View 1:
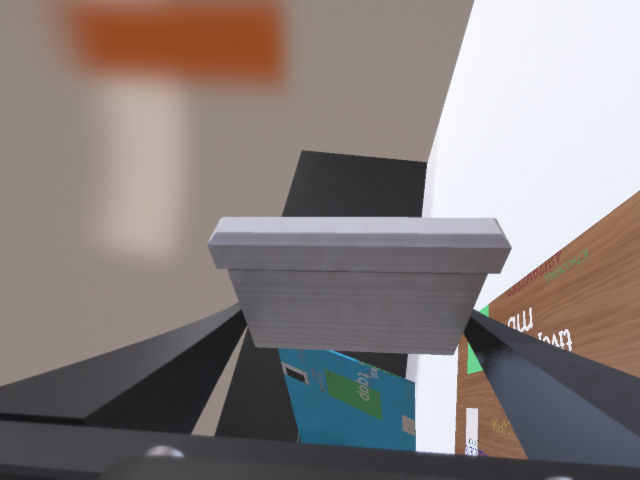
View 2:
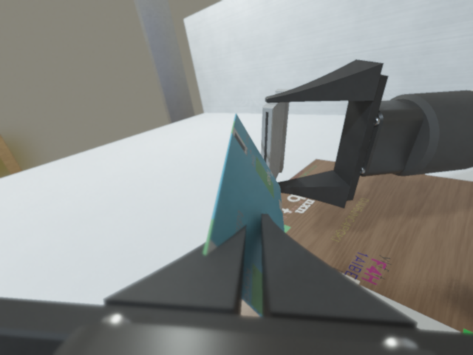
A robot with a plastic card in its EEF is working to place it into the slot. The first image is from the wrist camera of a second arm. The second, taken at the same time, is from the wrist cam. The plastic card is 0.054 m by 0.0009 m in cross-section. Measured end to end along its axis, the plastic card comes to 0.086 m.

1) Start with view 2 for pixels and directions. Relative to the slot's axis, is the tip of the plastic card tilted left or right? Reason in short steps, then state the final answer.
Tip at (259, 153)
50 mm back along its center line: (259, 218)
If it were straight, that would be at (224, 204)
The difference has a component of 33.8 px right
At about 2.42 px/mm, that's 33.8 / 2.42 = 14.0 mm
Its tail end leans asin(14.0 / 50) = 16° that way, so its tip points left
Answer: Left
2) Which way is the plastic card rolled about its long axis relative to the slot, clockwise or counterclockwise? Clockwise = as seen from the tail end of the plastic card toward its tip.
Counterclockwise
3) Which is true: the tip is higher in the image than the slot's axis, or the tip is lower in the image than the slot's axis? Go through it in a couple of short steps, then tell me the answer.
Tip at (259, 153), slot at (265, 156)
Gap along the axis ≈ 8.2 mm
Pushed straight in, it lands at (263, 148)
Its miss has a component of 8.6 px toward the top of the picture
Scale that way ≈ 1.51 px/mm
Offset = 8.6 / 1.51 = 5.7 mm
Answer: Higher
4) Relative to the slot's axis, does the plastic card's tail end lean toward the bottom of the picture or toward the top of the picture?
Down
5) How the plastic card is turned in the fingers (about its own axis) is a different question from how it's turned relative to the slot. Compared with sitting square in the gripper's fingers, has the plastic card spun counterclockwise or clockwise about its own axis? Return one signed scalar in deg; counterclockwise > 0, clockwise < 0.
29
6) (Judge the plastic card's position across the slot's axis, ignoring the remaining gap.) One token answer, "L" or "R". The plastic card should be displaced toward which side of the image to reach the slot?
R
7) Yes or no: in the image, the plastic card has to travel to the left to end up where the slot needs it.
No
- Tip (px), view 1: (334, 351)
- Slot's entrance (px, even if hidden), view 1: (351, 342)
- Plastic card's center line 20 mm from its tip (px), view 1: (340, 394)
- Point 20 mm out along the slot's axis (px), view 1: (351, 373)
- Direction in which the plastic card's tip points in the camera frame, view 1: [-0.14, -0.90, -0.42]
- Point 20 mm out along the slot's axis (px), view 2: (255, 172)
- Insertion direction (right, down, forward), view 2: [0.36, -0.49, 0.79]
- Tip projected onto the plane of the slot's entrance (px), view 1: (333, 338)
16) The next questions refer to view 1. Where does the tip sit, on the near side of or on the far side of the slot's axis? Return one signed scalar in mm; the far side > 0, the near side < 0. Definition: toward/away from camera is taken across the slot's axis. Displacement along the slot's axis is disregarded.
1.6
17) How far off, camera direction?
1.6 mm too far from the camera.
